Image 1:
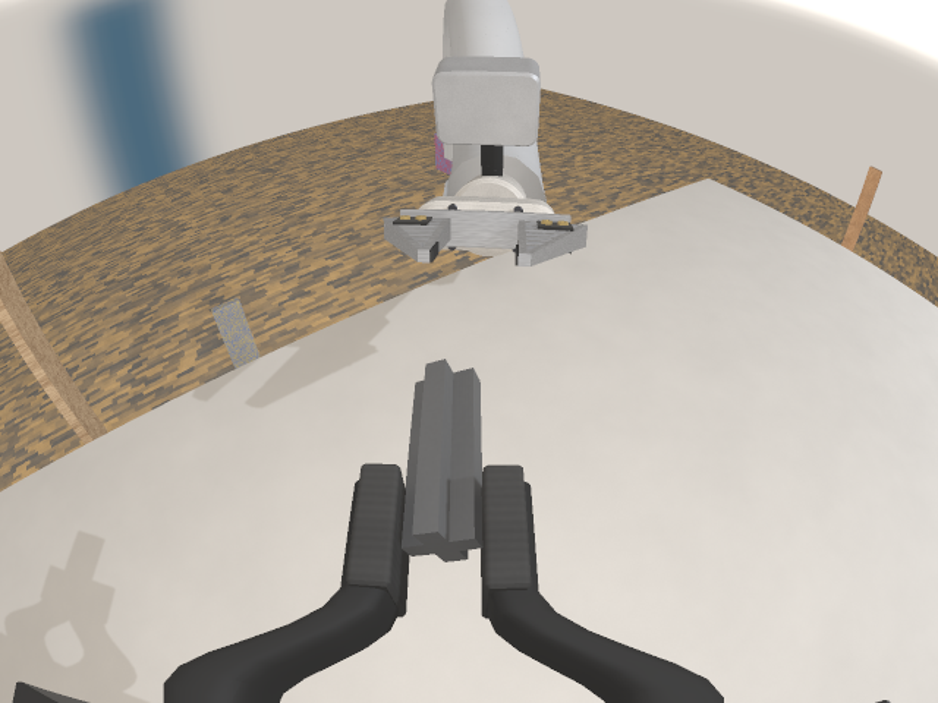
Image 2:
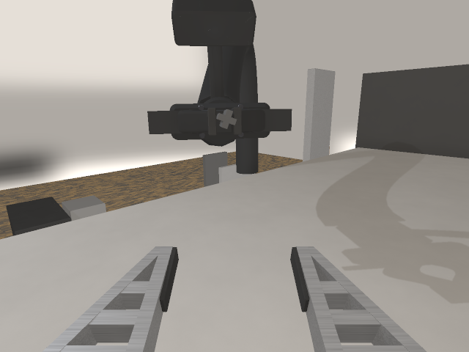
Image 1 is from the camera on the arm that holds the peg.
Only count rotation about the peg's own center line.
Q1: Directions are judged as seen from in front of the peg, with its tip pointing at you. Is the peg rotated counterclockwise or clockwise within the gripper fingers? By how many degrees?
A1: clockwise, 20°
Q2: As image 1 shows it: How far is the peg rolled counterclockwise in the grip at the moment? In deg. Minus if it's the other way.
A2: 20
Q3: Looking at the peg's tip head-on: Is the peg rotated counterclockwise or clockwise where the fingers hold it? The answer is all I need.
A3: clockwise
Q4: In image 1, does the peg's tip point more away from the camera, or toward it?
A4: away
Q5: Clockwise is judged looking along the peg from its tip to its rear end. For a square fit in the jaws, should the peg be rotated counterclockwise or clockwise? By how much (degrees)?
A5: counterclockwise, 20°
